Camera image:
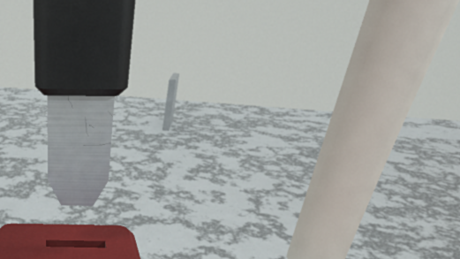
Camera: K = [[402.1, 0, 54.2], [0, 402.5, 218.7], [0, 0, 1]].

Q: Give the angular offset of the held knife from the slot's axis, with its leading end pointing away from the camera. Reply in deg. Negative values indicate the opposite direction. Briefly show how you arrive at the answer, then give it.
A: Leading end at (77, 204)
30 mm back along its center line: (80, 96)
If it were straight, that would be at (80, 96)
The difference has a component of 0.0 px further from the camera
At about 0.88 px/mm, that's 0.0 / 0.88 = 0.0 mm
Its tail end leans asin(0.0 / 30) = 0° that way
=> 0
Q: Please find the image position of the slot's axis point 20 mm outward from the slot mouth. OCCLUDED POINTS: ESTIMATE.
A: (77, 182)
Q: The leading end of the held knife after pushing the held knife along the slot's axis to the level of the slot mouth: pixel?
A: (75, 243)
